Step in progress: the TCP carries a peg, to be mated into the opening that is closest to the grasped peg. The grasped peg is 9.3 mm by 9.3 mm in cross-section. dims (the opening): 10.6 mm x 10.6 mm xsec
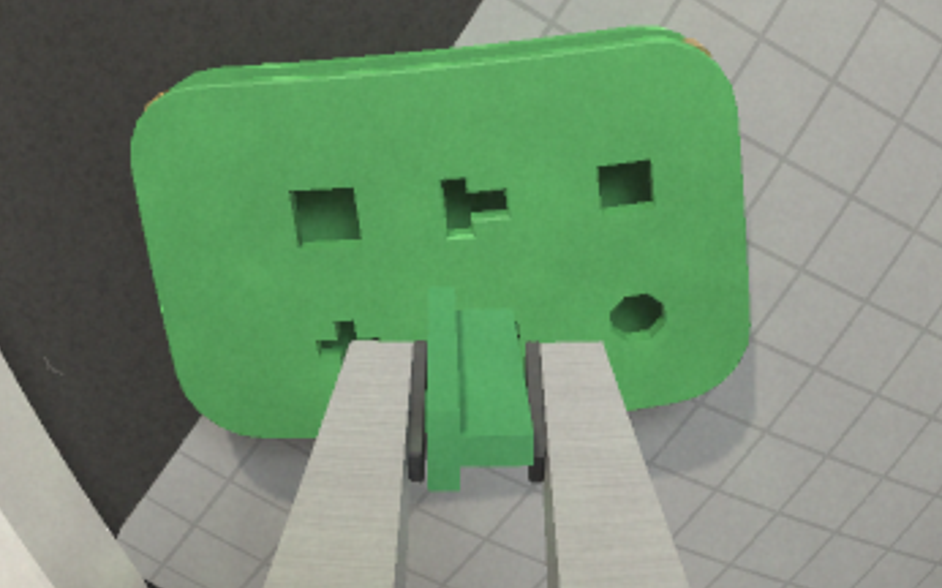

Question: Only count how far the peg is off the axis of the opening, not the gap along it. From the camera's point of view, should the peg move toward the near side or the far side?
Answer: Toward the far side.

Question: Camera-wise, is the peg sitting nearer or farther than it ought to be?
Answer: nearer

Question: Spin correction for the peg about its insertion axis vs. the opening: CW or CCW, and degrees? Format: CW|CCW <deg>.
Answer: CCW 6.9

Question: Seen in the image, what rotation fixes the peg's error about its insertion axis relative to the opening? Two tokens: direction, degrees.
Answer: anticlockwise 6.9

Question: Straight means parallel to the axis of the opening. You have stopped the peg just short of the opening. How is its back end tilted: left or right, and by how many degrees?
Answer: Right, 2.0°

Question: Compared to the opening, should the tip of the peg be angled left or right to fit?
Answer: Right.
